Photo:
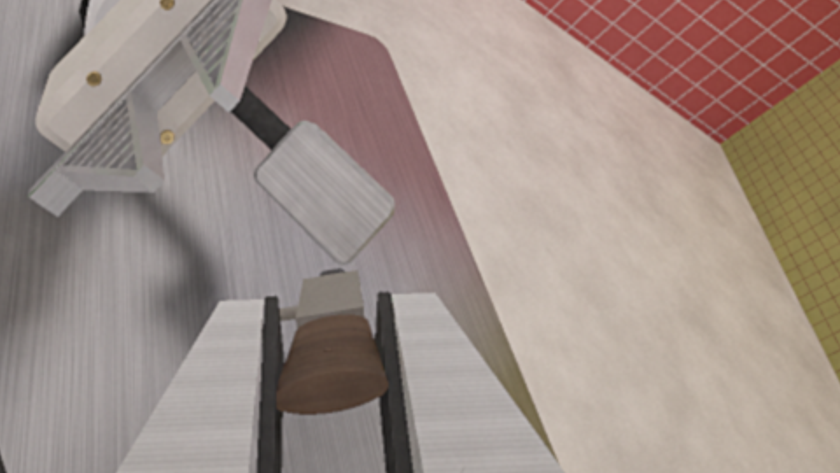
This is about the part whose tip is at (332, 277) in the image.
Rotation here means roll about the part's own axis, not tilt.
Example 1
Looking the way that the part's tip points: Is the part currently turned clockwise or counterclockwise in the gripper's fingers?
counterclockwise
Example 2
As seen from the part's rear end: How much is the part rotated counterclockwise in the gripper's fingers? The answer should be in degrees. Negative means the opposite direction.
7
